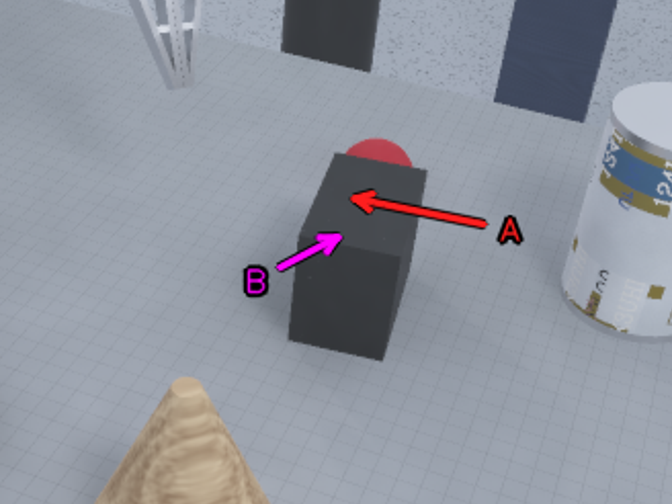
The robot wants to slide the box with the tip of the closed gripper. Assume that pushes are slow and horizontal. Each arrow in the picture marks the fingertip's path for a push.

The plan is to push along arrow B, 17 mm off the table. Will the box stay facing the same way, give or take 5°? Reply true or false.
false
